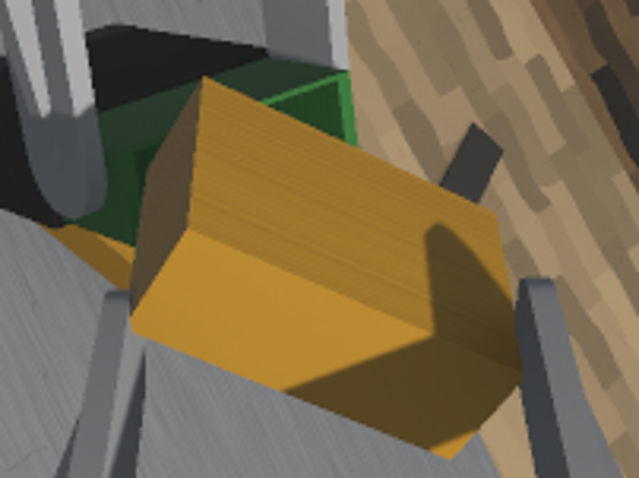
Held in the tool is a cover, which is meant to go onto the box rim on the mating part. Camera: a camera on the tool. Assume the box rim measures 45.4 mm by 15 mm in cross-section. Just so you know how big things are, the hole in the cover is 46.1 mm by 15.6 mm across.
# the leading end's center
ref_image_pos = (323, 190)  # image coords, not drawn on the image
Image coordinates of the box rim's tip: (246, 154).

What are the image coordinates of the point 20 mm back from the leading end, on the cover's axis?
(325, 277)
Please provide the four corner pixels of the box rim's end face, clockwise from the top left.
(116, 151), (349, 70), (359, 157), (134, 248)
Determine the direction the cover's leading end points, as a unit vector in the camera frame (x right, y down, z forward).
[0.01, -0.60, 0.80]
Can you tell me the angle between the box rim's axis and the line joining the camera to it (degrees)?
39
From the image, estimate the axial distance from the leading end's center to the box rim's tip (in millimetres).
17.2
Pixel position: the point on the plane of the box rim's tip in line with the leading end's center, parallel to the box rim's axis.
(251, 171)
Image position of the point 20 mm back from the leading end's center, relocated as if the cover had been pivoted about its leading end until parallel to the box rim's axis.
(419, 216)
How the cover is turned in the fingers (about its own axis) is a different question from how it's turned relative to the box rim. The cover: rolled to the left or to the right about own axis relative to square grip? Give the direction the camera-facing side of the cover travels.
Right
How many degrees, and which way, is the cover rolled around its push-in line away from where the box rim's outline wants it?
31° clockwise.
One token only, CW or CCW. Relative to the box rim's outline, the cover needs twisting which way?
CCW
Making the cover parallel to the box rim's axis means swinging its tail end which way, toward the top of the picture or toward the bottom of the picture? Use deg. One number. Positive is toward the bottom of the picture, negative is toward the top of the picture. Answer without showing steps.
-34
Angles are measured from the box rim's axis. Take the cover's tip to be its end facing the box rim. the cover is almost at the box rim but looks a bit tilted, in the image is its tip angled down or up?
its tip is angled up.
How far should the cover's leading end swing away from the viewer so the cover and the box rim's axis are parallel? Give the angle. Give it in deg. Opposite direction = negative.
-31
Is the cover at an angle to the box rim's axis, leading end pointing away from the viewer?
Yes
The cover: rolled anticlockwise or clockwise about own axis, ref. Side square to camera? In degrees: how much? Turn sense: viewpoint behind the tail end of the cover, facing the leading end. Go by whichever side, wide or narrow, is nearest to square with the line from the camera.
31° clockwise
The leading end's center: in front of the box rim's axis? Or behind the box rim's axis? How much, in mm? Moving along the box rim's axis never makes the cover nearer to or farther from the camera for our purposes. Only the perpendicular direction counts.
1.6 mm behind
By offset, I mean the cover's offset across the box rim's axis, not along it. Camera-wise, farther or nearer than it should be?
Farther
